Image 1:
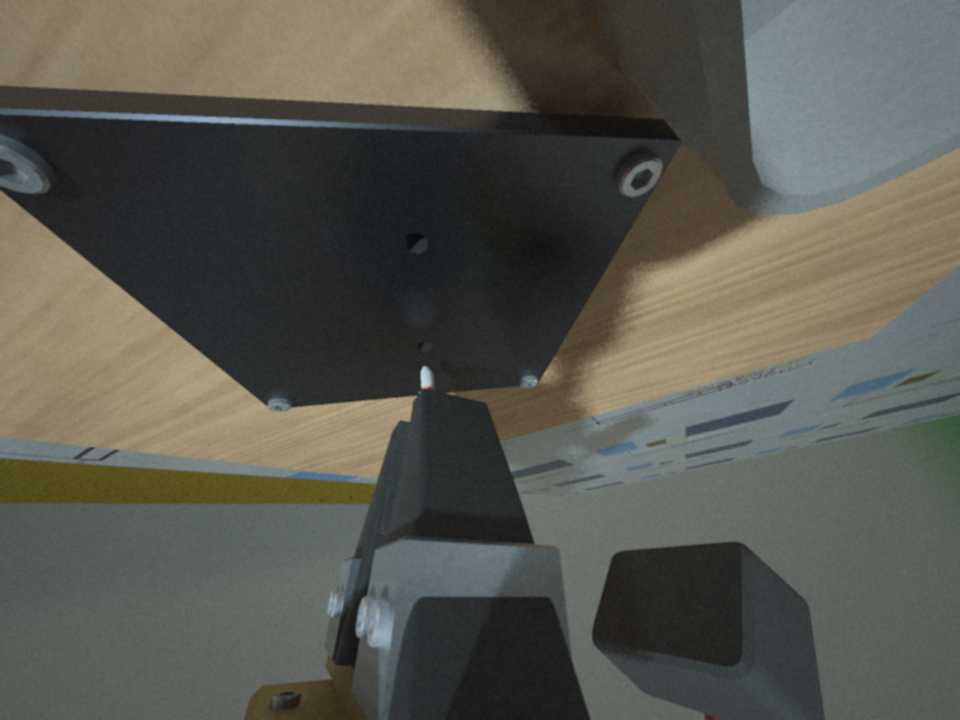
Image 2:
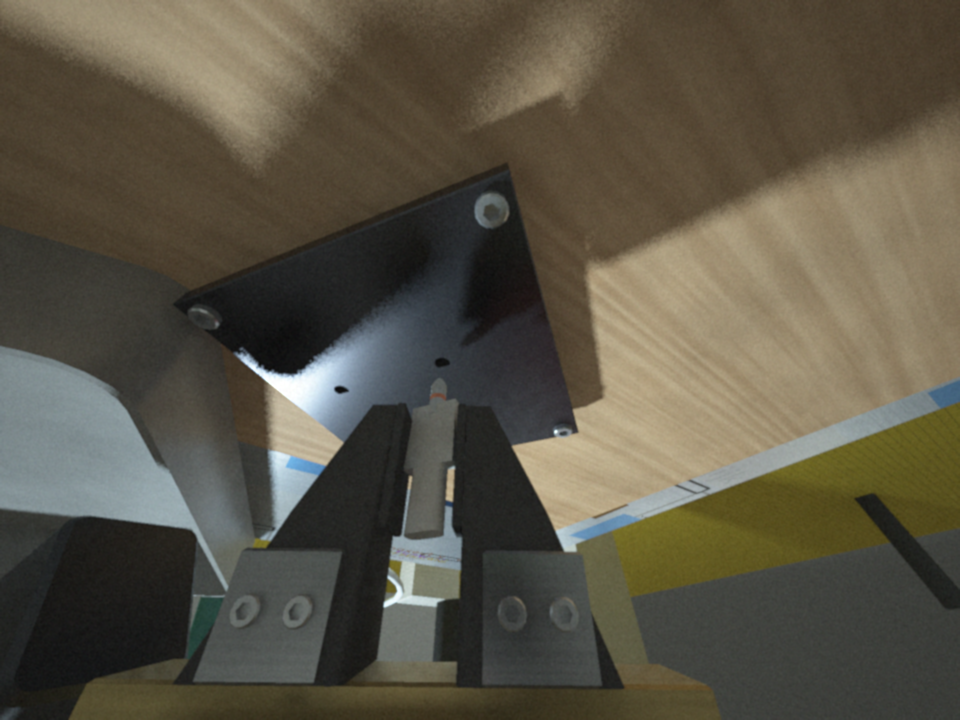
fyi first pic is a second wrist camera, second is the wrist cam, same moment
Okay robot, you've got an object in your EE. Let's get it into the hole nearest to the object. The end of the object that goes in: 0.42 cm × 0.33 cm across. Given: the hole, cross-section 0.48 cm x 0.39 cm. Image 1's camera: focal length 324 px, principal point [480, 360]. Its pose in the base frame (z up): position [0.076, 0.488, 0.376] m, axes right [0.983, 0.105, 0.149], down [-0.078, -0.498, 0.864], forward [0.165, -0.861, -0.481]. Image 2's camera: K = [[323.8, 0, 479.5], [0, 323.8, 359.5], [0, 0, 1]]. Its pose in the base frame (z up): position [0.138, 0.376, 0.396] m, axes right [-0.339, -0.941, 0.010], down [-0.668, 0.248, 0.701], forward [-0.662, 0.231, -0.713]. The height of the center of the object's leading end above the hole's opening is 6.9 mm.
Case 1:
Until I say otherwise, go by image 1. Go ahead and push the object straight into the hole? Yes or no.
Yes. It's lined up and straight, so push it straight in.
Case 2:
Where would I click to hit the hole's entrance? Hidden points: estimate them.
[423, 347]
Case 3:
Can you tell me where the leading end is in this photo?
[425, 368]
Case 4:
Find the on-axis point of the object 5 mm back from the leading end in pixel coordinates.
[426, 384]
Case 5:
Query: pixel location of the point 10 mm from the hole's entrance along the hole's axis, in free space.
[426, 378]
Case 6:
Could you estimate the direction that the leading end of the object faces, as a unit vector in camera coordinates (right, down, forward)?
[-0.15, -0.86, 0.48]
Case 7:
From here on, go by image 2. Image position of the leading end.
[439, 380]
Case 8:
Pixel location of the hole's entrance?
[442, 363]
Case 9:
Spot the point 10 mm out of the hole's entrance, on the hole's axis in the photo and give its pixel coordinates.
[439, 388]
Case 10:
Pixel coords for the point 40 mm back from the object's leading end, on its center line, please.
[424, 530]
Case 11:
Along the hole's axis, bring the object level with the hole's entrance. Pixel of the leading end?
[441, 363]
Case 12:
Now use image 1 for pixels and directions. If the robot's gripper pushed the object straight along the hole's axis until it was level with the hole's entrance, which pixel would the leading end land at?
[423, 346]
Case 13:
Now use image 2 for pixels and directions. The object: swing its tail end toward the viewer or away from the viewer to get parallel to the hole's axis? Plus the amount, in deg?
0°
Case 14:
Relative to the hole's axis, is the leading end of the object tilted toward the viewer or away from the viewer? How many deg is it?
0°
